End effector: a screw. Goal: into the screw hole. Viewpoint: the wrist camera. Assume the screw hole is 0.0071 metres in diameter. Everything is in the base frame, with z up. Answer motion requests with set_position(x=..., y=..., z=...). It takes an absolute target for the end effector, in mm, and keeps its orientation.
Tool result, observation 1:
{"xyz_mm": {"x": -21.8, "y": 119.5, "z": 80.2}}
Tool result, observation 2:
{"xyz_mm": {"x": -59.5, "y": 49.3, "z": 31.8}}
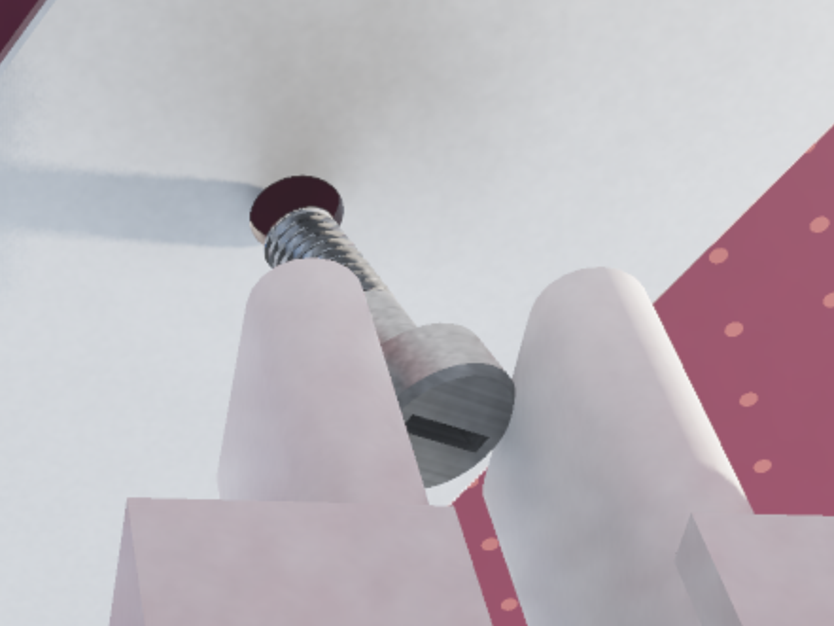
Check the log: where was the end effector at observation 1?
{"x": -21.8, "y": 119.5, "z": 80.2}
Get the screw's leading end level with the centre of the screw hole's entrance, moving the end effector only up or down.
set_position(x=-59.5, y=49.3, z=29.7)
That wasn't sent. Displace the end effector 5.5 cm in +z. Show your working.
Now at {"x": -59.5, "y": 49.3, "z": 31.8}
Move by {"x": 0.0, "y": 0.0, "z": 55.0}
x: -59.5 + 0.0 = -59.5
y: 49.3 + 0.0 = 49.3
z: 31.8 + 55.0 = 86.8
Answer: set_position(x=-59.5, y=49.3, z=86.8)
